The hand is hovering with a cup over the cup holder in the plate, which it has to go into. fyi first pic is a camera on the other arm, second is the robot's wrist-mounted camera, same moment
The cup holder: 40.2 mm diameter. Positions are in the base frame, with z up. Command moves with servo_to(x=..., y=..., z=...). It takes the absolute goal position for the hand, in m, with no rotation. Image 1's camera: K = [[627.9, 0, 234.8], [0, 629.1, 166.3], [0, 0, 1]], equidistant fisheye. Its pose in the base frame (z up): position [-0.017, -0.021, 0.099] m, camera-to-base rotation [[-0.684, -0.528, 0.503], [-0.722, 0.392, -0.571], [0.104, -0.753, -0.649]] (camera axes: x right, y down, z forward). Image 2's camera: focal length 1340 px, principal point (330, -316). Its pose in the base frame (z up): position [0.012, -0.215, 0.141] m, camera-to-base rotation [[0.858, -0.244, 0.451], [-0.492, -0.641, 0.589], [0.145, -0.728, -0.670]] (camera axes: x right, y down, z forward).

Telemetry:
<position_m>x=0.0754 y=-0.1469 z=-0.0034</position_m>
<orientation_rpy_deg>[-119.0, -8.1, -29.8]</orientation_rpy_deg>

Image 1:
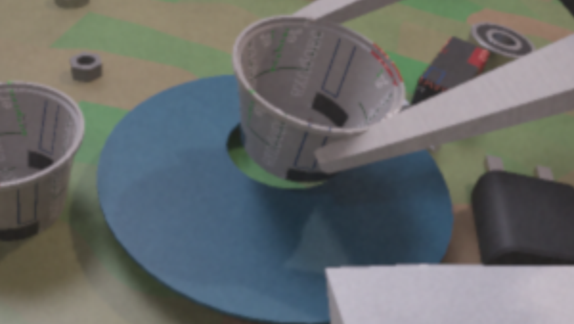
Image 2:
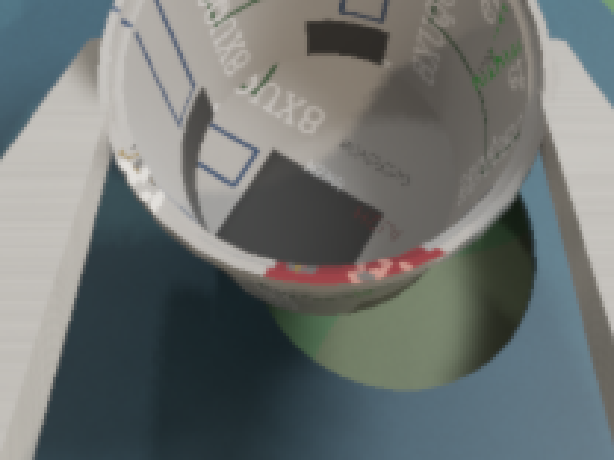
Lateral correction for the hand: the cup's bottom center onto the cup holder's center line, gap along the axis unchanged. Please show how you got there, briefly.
Now at x=0.0754 y=-0.1469 z=-0.0034
Move by x=0.0088 y=-0.0068 z=0.0000
x: 0.0754 + 0.0088 = 0.0842
y: -0.1469 - 0.0068 = -0.1537
z: -0.0034 + 0.0000 = -0.0034
Final answer: servo_to(x=0.0842, y=-0.1537, z=-0.0034)
